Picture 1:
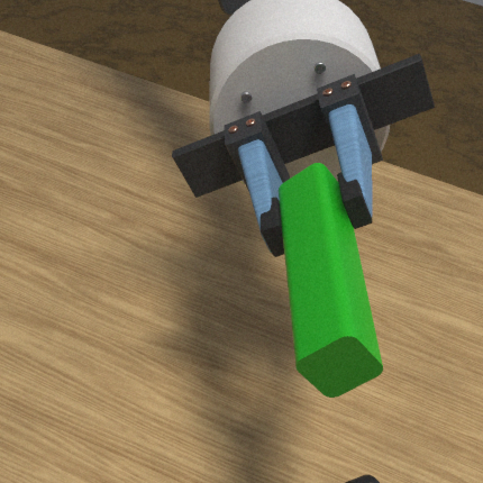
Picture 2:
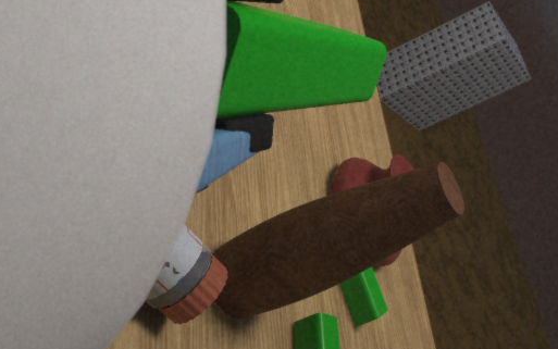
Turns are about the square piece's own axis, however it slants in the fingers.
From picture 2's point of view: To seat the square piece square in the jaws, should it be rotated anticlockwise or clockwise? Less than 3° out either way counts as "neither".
Anticlockwise

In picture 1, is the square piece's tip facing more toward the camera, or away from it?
Toward

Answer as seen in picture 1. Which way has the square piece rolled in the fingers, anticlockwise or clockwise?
Anticlockwise
